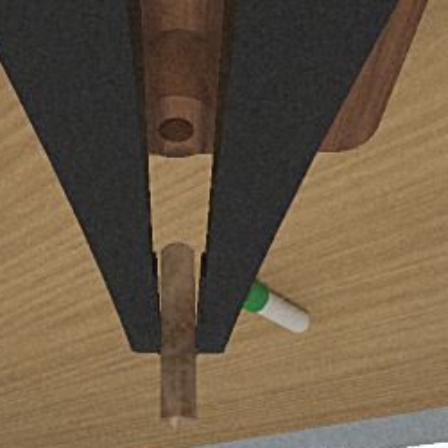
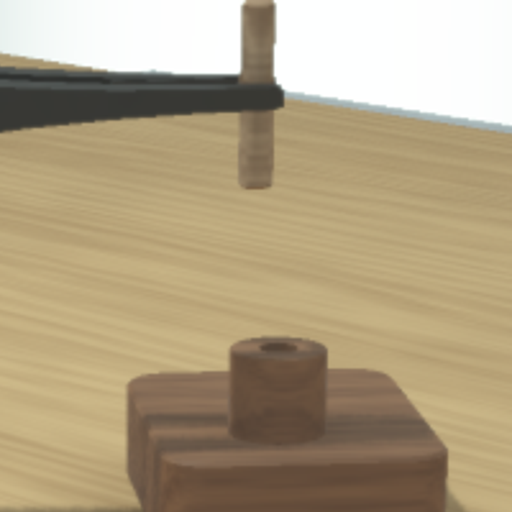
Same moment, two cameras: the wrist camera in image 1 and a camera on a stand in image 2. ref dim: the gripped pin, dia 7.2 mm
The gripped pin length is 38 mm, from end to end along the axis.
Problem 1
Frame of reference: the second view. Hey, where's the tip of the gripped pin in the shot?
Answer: (255, 186)
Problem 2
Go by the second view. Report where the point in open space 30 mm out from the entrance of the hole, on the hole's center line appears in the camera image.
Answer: (282, 206)
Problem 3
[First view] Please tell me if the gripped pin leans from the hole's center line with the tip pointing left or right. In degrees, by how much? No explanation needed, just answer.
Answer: 1.1° left
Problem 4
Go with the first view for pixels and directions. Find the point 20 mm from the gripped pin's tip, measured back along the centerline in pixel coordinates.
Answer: (178, 338)
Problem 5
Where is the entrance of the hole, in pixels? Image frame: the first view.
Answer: (176, 130)
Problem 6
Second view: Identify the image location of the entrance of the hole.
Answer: (278, 347)
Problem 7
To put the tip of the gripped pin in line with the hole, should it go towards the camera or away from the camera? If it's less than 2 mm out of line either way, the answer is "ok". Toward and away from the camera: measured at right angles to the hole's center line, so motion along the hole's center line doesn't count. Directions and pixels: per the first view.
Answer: away
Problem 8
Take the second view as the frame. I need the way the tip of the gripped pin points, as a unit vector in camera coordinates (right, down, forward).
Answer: [0.01, 0.95, 0.30]
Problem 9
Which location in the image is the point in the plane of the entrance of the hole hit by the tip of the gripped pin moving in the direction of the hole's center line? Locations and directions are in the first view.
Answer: (179, 113)
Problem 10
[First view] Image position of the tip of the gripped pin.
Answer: (177, 250)
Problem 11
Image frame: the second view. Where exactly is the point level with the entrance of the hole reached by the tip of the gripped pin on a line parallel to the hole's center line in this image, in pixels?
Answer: (251, 347)
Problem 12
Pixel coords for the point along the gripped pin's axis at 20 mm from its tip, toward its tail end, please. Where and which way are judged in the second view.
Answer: (257, 89)
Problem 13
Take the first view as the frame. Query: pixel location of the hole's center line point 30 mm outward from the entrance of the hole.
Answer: (174, 246)
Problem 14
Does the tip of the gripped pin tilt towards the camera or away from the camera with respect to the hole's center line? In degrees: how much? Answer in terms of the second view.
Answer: 1.0° towards
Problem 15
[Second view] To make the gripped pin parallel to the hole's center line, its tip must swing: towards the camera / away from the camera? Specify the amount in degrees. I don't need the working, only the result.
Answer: 1.0° away
